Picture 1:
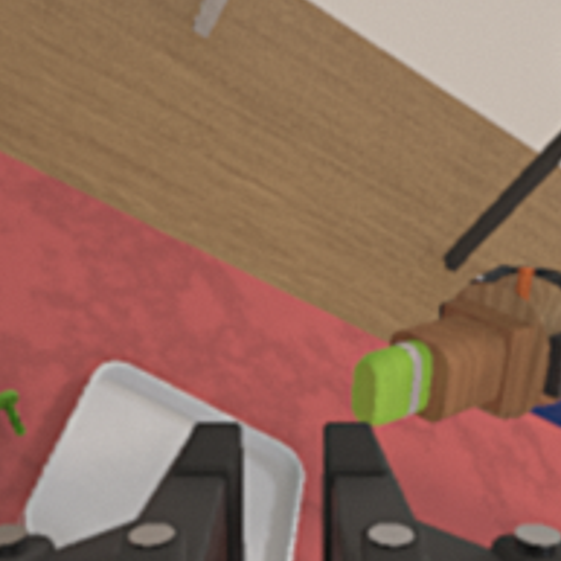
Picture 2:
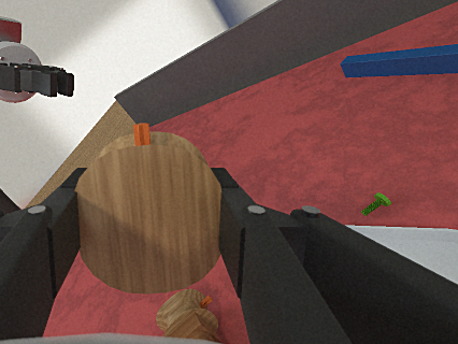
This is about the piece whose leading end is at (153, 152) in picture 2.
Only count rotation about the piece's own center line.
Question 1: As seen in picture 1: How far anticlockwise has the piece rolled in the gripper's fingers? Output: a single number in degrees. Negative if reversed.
-5
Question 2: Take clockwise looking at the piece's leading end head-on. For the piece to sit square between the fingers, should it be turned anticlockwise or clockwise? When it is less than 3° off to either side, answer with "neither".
Anticlockwise
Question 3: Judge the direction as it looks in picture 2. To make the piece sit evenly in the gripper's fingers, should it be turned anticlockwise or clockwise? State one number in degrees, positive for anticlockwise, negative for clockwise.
-5
